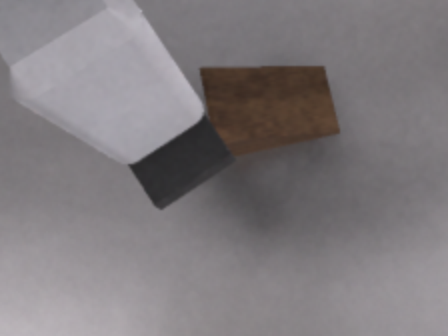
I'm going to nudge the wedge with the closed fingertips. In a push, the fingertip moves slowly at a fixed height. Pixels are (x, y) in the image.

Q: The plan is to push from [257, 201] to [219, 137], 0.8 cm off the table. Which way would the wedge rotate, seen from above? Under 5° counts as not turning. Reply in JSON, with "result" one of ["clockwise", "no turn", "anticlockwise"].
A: {"result": "clockwise"}
